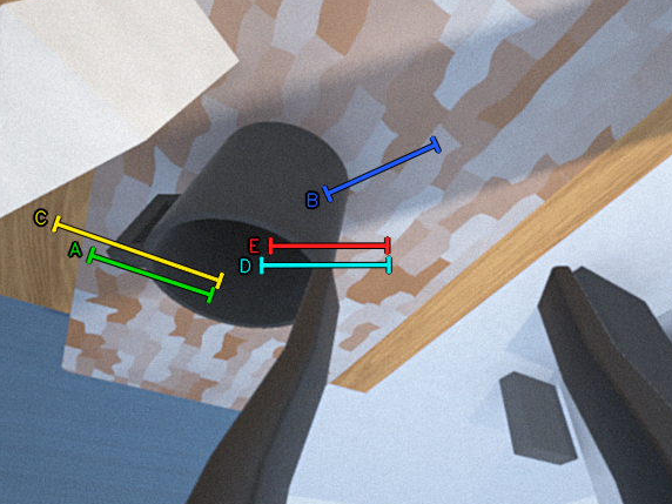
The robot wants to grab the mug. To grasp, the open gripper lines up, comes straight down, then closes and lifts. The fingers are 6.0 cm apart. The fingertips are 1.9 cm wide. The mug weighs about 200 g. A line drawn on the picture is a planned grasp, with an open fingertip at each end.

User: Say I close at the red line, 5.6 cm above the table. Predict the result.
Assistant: It's held firmly, and lifts cleanly.
